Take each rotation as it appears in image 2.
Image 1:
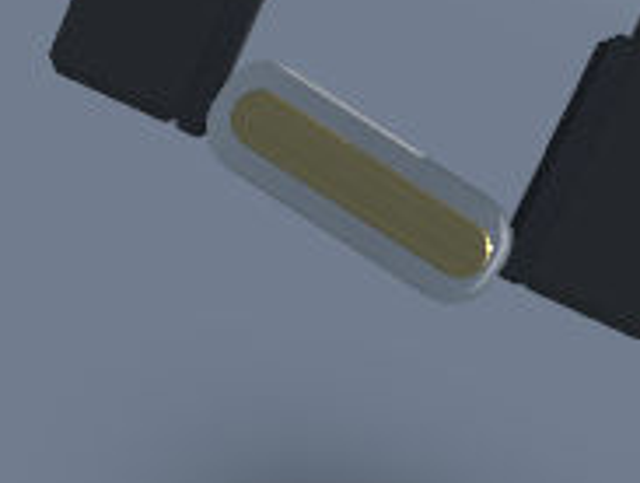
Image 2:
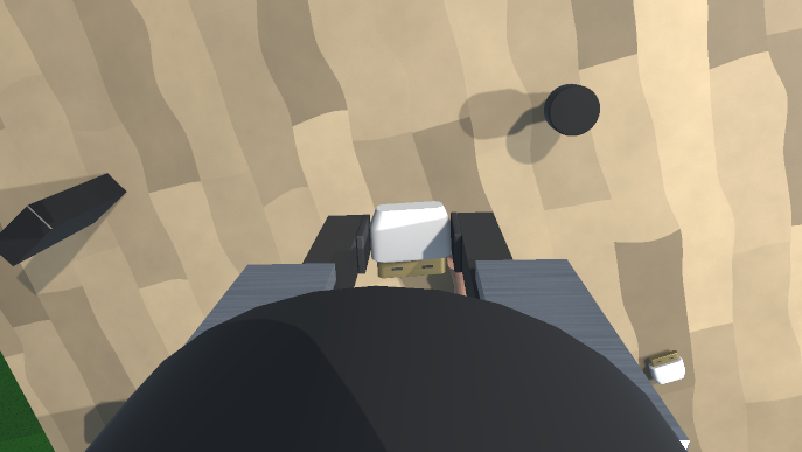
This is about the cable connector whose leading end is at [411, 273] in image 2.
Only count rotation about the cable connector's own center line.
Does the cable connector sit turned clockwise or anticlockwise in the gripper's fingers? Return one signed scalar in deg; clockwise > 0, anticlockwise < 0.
-7.6
